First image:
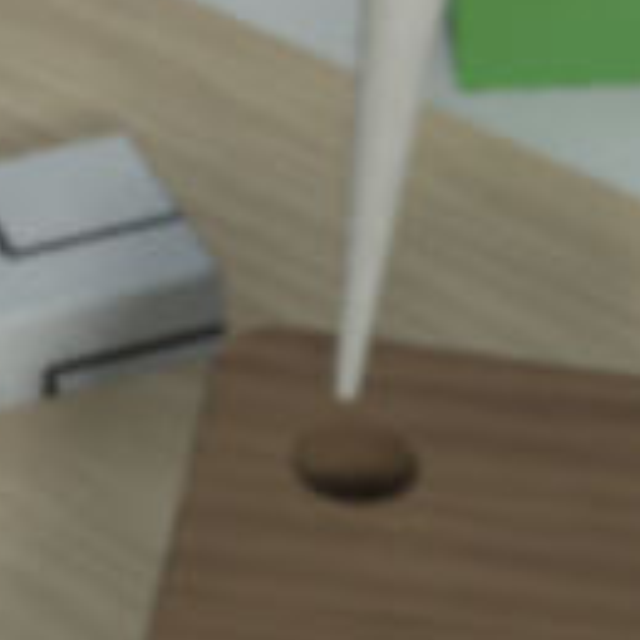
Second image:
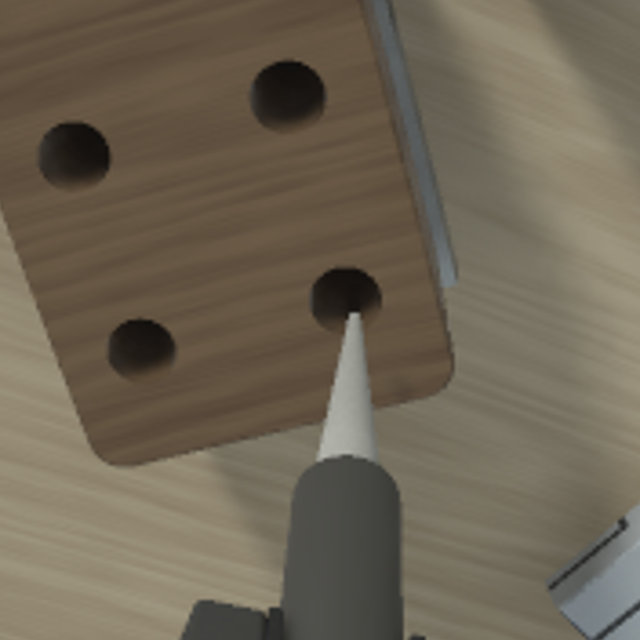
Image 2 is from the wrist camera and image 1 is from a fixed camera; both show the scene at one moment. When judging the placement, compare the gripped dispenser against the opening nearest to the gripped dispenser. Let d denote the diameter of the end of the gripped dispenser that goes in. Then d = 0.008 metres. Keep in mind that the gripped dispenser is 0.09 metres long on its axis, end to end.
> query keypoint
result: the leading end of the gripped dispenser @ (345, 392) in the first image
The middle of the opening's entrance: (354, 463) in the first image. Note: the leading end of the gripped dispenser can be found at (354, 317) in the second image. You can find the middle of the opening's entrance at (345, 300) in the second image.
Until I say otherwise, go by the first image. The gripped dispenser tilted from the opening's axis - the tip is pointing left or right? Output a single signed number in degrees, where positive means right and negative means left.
-1.4
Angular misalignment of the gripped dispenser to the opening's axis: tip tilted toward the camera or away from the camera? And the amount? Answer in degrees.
Toward, 1.2 deg
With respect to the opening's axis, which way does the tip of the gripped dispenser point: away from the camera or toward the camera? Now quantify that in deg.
Toward, 1.2 deg
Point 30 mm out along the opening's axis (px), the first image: (390, 147)
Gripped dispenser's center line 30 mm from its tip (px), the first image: (392, 62)
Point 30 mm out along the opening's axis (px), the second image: (344, 386)
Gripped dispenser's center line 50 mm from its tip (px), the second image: (346, 499)
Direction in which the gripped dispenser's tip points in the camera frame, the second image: [0.03, -0.57, 0.82]
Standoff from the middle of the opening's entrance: 6.8 mm
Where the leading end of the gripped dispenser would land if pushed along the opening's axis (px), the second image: (354, 299)
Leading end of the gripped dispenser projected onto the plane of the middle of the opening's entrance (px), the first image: (338, 460)
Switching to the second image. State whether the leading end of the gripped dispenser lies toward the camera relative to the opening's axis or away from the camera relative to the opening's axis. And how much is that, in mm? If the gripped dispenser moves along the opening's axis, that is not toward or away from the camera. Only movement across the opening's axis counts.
Toward, 0.2 mm
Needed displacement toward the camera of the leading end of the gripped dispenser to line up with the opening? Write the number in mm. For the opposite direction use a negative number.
-0.2
